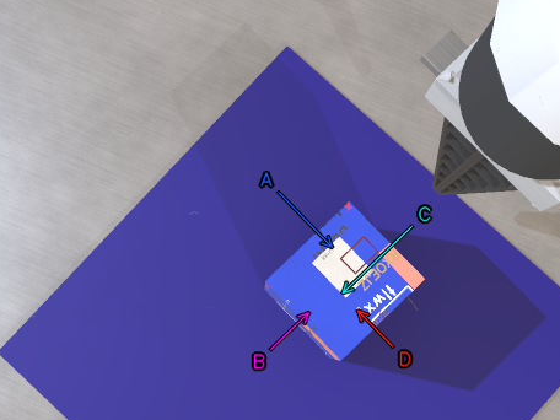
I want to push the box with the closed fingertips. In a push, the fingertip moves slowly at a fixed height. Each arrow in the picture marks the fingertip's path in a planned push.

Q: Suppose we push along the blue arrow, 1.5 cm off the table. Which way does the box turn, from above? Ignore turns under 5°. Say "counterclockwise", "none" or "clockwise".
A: clockwise
